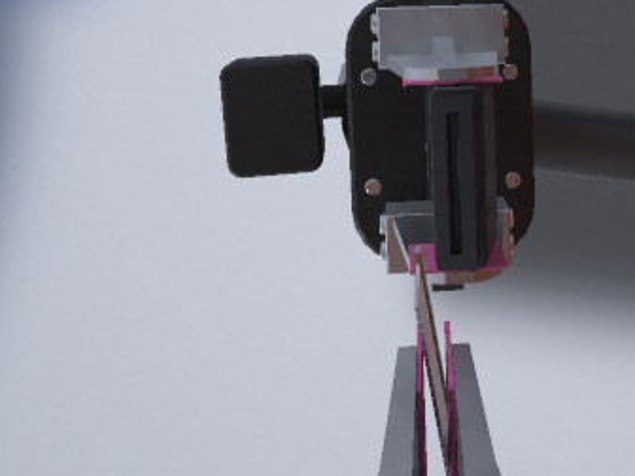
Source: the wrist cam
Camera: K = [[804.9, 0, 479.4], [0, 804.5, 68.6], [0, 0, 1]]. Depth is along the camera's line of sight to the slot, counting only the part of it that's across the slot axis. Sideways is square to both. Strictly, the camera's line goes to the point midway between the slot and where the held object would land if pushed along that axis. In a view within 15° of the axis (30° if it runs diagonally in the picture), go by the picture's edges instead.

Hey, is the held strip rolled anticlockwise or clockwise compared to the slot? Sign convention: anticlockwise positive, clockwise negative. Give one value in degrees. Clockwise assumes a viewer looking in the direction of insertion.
8.2
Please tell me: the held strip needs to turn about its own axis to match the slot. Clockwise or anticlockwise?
Clockwise
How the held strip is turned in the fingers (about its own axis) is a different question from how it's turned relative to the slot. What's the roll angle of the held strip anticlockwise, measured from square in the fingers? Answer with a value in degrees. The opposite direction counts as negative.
8.2
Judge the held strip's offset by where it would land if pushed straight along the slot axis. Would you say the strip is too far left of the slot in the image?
No
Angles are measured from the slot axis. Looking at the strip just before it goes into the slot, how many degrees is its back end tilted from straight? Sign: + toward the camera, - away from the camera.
+6.7°
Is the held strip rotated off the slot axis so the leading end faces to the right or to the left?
Left
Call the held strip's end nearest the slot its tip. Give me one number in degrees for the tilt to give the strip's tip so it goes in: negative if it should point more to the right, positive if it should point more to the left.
-10.2°
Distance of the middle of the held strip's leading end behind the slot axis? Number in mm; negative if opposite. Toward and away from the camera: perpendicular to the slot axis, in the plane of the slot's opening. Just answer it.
15.8
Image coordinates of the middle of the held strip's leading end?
(432, 325)
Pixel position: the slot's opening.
(454, 185)
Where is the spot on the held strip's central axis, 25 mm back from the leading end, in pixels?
(434, 394)
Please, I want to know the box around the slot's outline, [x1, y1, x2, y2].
[447, 113, 460, 255]
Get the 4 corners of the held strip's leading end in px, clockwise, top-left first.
(415, 247), (420, 246), (449, 400), (443, 402)
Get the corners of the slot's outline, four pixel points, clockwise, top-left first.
(447, 113), (456, 113), (460, 255), (451, 255)
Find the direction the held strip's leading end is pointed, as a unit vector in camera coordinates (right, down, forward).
[-0.07, -0.09, 0.99]
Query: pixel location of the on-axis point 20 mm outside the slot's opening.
(435, 211)
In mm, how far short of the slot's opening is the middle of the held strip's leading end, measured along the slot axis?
27.5 mm
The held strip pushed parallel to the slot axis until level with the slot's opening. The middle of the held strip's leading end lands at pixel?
(458, 271)
